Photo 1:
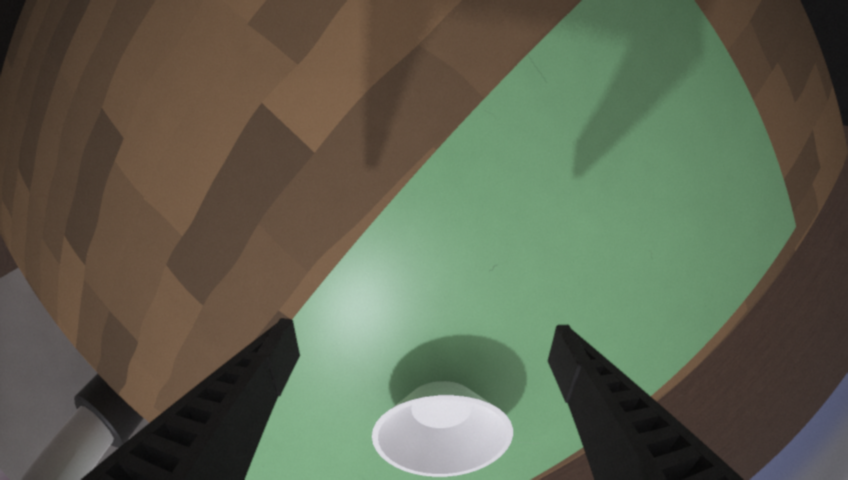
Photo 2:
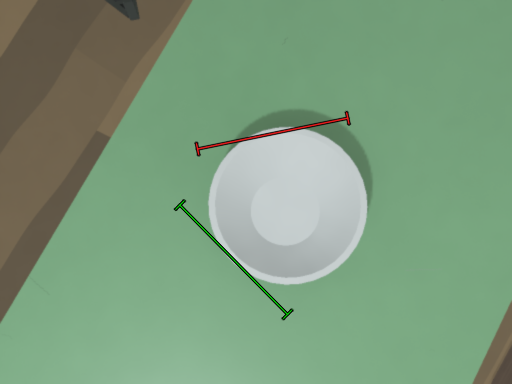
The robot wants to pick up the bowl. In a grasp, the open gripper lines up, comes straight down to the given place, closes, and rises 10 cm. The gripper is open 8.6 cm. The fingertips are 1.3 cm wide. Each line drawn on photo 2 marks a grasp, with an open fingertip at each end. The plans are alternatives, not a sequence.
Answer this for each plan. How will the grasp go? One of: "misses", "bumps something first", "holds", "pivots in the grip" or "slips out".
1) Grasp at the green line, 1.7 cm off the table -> slips out
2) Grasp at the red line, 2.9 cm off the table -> slips out
